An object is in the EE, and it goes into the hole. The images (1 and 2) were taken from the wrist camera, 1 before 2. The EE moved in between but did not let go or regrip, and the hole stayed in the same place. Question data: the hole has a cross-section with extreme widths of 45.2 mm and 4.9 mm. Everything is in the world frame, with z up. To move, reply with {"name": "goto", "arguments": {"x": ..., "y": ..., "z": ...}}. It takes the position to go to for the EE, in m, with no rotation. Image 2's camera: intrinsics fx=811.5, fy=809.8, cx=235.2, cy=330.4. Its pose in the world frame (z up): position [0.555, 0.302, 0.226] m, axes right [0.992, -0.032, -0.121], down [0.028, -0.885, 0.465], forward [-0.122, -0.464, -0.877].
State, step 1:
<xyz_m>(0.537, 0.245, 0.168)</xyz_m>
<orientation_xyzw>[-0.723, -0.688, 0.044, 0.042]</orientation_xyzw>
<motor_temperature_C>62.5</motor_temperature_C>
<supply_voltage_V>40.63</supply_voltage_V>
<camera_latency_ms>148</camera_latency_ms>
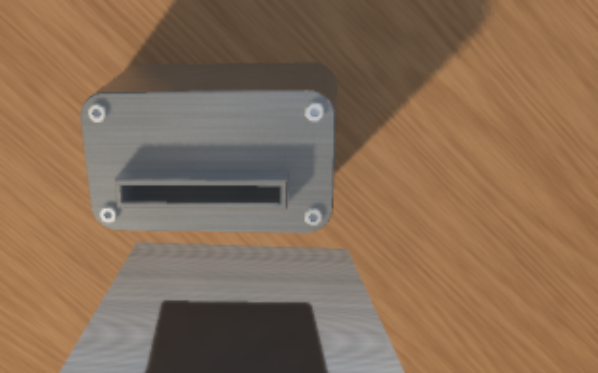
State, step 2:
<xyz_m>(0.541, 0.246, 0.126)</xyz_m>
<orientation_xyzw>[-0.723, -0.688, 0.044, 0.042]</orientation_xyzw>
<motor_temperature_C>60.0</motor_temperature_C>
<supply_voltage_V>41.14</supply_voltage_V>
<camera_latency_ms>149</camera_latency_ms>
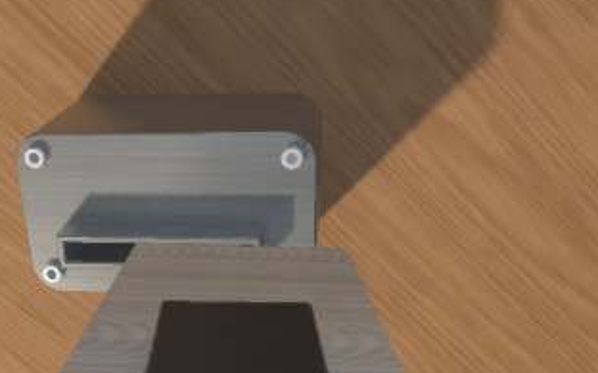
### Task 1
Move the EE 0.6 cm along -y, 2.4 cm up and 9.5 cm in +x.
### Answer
{"name": "goto", "arguments": {"x": 0.636, "y": 0.240, "z": 0.150}}

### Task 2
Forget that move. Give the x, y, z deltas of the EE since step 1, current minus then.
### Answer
(0.004, 0.001, -0.042)

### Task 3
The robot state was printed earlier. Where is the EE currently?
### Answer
(0.541, 0.246, 0.126)

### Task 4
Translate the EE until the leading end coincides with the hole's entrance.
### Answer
{"name": "goto", "arguments": {"x": 0.519, "y": 0.240, "z": 0.111}}
